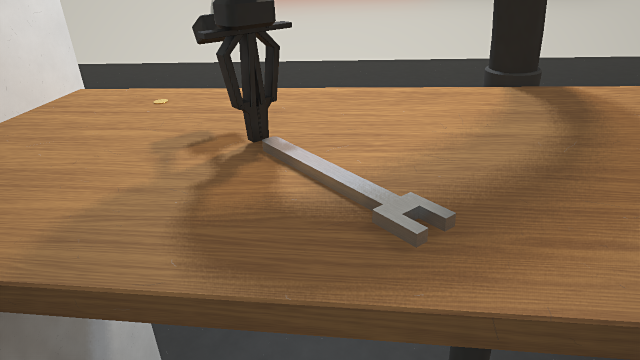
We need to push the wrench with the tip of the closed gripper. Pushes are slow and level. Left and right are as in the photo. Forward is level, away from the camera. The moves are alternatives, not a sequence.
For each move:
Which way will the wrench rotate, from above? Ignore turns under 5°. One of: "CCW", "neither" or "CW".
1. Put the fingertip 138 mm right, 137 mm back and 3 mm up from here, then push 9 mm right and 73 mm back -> CW
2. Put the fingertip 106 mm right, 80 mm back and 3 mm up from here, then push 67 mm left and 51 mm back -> CCW
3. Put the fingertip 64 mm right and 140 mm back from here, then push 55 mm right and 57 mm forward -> CW
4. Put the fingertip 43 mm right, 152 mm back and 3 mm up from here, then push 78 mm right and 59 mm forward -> CW
